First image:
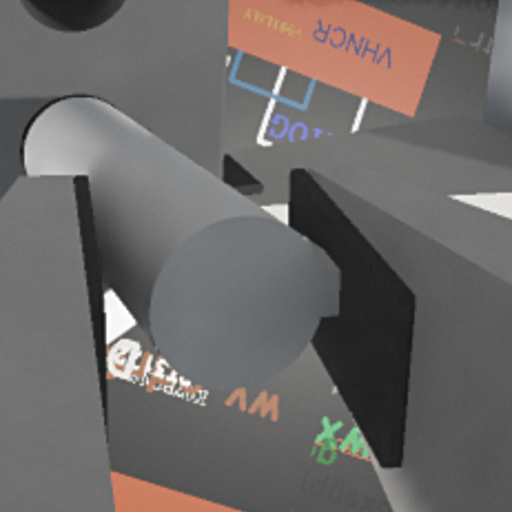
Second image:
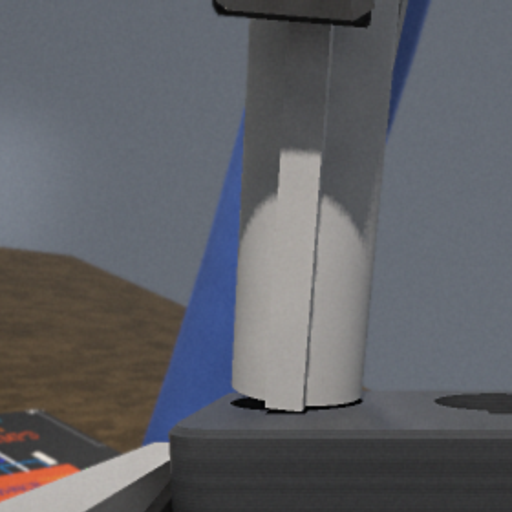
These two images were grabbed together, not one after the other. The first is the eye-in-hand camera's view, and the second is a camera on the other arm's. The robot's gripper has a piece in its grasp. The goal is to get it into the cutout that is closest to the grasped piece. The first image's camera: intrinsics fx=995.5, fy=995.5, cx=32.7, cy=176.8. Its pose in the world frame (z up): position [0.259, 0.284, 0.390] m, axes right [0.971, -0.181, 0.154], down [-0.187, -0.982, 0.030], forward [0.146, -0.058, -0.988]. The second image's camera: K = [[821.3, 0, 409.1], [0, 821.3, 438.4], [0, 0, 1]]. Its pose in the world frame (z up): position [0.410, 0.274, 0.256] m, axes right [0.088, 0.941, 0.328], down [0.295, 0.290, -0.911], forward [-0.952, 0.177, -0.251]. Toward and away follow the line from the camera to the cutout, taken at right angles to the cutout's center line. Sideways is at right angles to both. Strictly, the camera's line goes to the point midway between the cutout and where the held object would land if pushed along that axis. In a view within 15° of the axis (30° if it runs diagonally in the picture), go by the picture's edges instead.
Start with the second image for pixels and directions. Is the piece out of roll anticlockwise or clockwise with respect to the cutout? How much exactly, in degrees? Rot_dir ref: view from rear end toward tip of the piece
0.6° clockwise
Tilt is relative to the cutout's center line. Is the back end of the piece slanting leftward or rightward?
It slants rightward.
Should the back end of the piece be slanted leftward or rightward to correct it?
It should be slanted leftward.
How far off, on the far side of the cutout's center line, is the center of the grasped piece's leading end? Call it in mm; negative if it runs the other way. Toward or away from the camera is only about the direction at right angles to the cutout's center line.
-0.1
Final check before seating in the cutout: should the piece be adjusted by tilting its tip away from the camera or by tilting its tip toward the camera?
It should be adjusted by tilting its tip 7.2° toward the camera.
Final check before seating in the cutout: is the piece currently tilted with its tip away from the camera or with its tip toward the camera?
It is tilted with its tip 7.2° away from the camera.
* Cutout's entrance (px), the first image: (77,148)
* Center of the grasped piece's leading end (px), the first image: (79,152)
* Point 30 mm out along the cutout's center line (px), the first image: (103,220)
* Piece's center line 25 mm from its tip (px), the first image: (120,191)
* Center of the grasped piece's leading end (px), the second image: (297,388)
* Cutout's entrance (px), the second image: (297,401)
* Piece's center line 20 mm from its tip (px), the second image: (307,248)
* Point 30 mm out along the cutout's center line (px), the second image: (292,188)
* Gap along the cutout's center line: 1.9 mm
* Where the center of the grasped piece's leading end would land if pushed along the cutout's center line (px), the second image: (297,401)
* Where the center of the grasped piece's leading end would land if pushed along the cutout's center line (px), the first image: (77,148)
